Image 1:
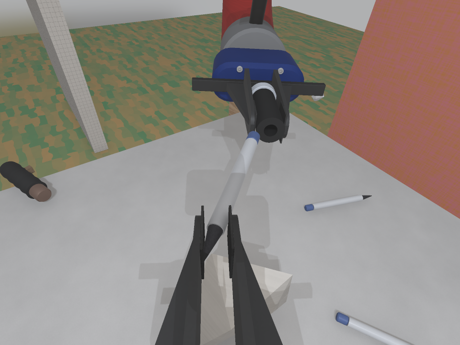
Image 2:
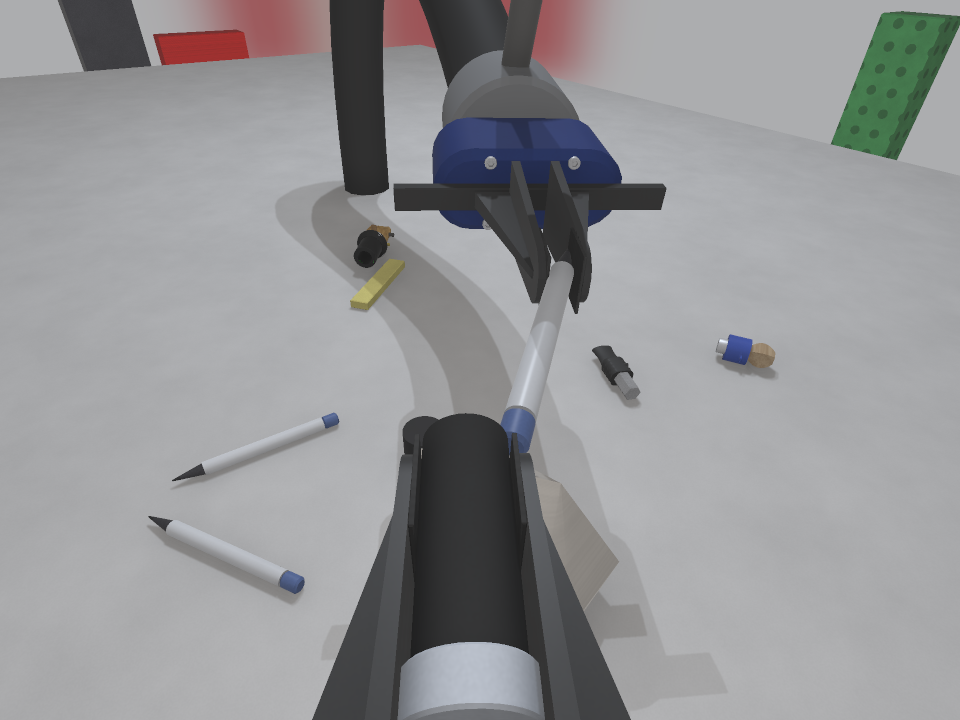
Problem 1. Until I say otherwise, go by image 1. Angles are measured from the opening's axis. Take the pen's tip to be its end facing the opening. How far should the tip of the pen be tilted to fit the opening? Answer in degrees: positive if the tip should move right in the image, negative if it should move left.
-16°
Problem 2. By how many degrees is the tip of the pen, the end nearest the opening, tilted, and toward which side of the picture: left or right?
16° to the right
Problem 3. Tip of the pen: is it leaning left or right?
Right.
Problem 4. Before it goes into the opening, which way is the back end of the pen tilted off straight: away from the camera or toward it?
The back end is tilted 5° toward the camera.
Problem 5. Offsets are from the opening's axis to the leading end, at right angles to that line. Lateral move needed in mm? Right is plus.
11 mm
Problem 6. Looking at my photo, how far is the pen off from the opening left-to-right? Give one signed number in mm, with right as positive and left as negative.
-11 mm
